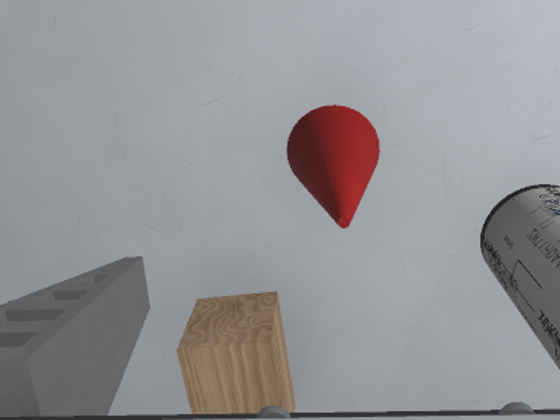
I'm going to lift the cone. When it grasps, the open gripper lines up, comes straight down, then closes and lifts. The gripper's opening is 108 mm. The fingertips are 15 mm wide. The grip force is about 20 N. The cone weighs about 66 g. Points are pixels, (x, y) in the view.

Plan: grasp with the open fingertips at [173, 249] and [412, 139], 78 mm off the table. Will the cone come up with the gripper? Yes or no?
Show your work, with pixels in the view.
Way in: clear.
The fingers overlap it by 4 mm from their tips.
They only catch its edge, so the first finger pushes it aside.
Answer: No
